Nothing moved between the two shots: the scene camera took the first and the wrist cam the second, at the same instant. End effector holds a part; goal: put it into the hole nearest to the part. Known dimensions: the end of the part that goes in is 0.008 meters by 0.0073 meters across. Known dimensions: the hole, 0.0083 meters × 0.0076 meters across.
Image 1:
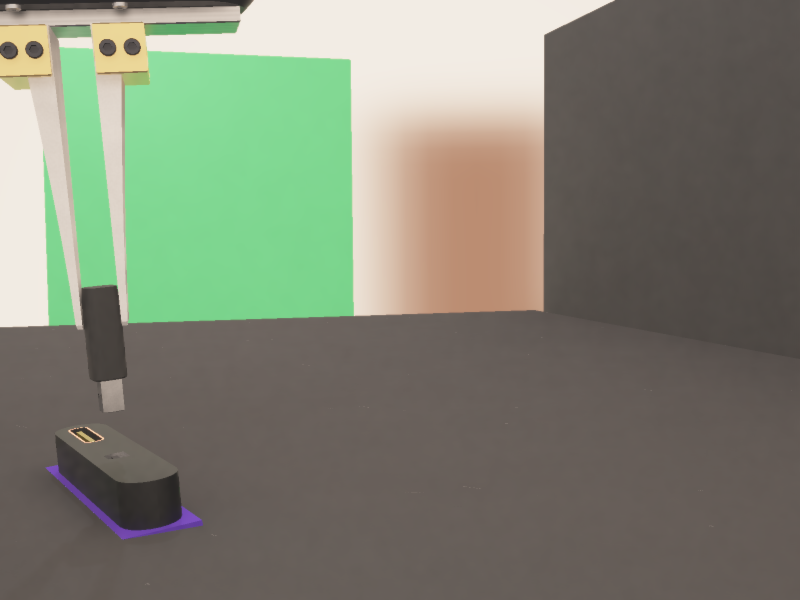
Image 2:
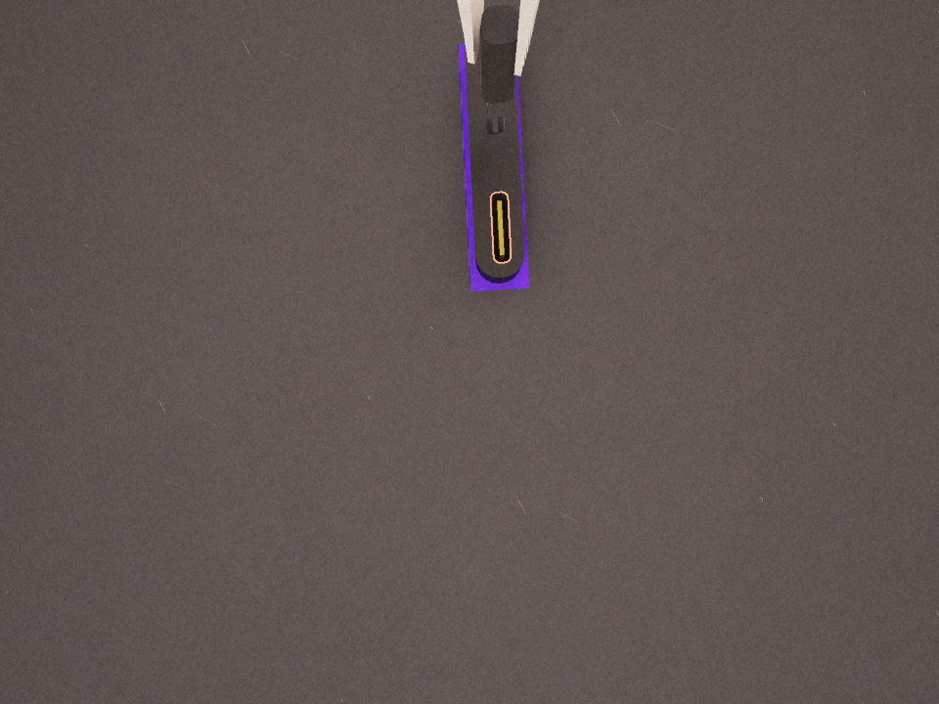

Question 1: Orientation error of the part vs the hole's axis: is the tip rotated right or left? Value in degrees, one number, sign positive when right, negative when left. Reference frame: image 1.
0
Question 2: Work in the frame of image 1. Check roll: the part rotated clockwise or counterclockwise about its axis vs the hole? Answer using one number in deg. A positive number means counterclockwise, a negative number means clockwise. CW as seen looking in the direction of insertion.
0
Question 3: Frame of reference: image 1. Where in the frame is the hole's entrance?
(116, 455)
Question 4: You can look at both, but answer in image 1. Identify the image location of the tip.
(111, 410)
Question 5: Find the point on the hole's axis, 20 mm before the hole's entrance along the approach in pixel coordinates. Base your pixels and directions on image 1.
(110, 402)
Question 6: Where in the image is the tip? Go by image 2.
(496, 103)
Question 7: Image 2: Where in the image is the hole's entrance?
(495, 124)
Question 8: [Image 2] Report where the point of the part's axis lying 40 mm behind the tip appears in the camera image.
(500, 36)
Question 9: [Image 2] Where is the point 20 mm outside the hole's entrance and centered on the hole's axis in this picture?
(496, 99)
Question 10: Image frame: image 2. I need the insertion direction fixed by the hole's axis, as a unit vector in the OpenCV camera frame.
[0.03, 0.01, 1.00]
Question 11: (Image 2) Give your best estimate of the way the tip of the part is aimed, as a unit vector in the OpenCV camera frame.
[0.03, 0.01, 1.00]
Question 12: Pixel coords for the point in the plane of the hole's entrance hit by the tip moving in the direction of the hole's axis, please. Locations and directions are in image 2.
(495, 124)
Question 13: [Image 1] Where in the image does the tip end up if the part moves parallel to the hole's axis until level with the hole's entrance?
(116, 455)
